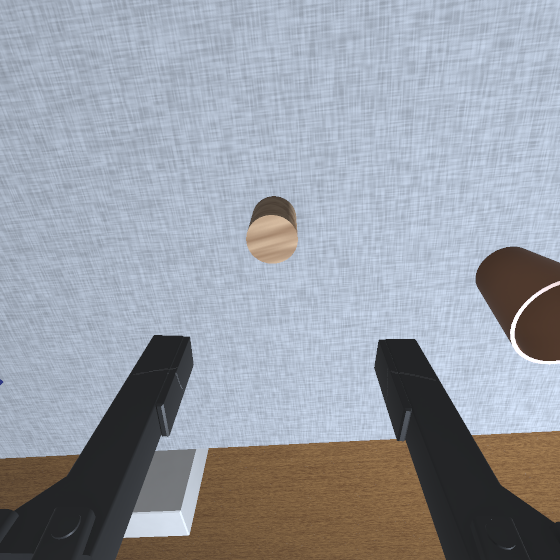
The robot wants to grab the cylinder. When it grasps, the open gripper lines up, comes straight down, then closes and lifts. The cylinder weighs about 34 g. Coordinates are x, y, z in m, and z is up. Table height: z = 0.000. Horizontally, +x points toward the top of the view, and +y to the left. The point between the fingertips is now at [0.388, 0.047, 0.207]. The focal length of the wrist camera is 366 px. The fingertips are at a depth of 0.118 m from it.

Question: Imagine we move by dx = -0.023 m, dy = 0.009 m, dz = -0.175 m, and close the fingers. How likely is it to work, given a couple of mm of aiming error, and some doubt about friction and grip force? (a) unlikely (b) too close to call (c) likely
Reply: c

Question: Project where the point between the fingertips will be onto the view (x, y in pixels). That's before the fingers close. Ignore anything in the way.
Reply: [274, 232]
